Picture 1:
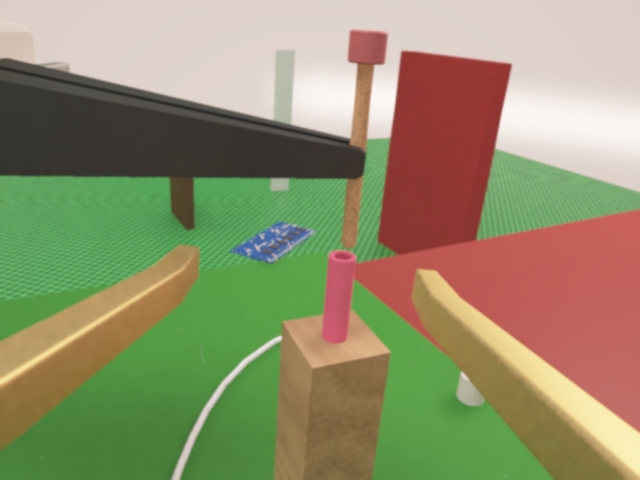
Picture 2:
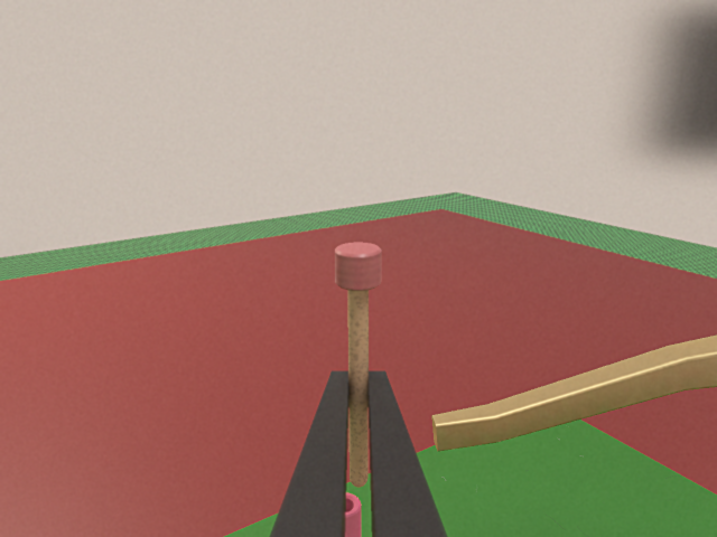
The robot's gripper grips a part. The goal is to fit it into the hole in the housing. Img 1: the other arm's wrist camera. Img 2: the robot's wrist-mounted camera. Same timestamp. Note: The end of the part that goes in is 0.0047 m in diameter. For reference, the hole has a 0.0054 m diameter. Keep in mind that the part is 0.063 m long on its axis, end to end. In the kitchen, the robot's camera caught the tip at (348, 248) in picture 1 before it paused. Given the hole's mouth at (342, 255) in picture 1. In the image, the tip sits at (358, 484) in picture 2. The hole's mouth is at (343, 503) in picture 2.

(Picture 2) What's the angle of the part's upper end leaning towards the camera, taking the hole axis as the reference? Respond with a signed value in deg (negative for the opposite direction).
0
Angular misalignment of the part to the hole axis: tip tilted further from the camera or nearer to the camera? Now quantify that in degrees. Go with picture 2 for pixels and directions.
0°
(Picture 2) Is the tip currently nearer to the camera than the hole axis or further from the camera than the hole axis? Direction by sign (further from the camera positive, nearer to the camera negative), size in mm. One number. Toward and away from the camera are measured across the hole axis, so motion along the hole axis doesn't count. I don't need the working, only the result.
+1.6
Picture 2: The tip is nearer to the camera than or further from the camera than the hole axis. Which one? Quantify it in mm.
Further, 1.6 mm
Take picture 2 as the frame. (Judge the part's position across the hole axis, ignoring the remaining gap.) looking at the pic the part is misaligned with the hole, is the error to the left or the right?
to the right
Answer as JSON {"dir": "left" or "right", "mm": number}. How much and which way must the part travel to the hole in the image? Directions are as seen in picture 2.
{"dir": "left", "mm": 3.9}
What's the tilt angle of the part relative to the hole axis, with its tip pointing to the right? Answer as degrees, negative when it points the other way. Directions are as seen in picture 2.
0
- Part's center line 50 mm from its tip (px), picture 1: (364, 82)
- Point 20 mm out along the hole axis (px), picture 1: (348, 196)
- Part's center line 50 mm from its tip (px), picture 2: (358, 304)
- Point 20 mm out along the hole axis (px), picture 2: (342, 436)
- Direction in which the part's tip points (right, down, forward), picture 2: [0.00, 0.95, 0.32]
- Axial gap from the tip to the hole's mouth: 4.5 mm
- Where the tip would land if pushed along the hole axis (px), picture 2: (358, 499)
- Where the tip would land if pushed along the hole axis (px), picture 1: (347, 261)
